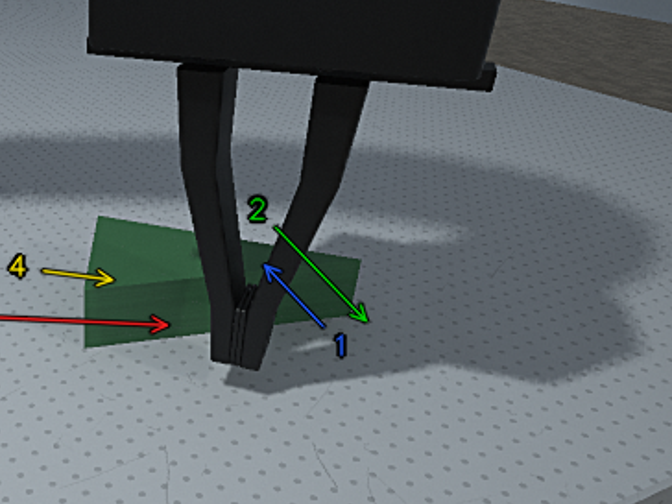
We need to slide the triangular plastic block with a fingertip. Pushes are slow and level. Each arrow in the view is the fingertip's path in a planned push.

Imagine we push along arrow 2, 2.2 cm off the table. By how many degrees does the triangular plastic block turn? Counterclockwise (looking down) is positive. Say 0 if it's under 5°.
-31
